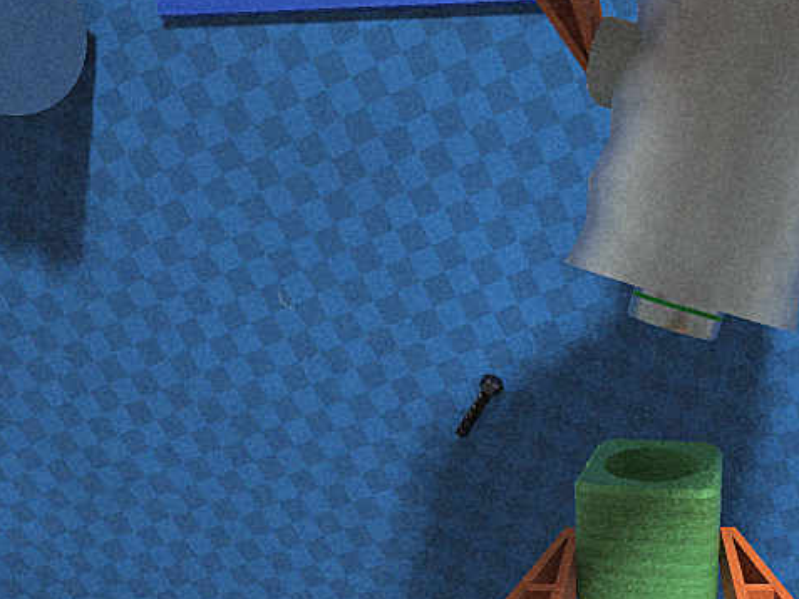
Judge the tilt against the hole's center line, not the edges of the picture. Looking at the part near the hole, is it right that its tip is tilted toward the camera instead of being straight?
Yes

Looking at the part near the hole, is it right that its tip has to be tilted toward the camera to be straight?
No

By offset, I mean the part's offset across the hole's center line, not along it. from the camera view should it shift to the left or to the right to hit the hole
to the left

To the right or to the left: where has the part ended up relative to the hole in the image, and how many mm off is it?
To the right, 3 mm

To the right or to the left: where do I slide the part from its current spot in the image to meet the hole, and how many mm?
To the left, 3 mm

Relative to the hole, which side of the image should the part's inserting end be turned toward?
Right

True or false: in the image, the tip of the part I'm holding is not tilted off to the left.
False

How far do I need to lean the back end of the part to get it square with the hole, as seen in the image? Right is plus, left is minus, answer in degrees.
-16°

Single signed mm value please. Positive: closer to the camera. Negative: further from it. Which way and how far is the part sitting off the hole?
-9
